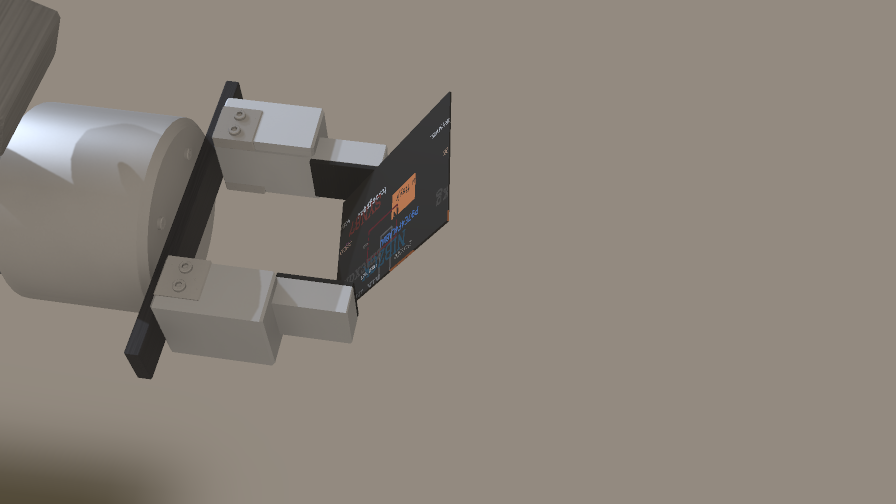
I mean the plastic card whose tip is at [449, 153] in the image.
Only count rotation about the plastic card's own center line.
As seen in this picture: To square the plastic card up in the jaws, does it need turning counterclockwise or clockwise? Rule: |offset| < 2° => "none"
Clockwise
